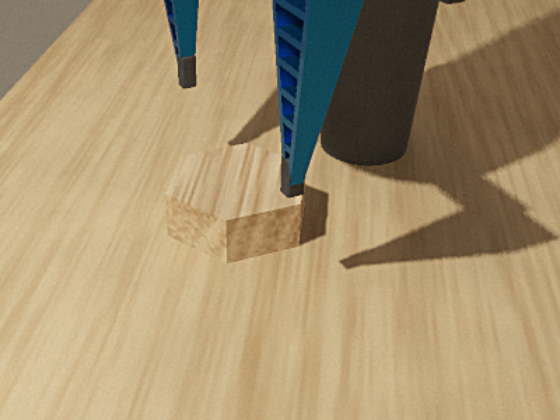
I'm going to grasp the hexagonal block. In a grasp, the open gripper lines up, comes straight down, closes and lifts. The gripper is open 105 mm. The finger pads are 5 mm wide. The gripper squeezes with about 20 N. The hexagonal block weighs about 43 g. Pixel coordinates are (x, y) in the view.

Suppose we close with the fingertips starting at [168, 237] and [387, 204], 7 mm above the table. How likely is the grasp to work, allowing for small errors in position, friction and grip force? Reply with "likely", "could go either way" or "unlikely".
could go either way
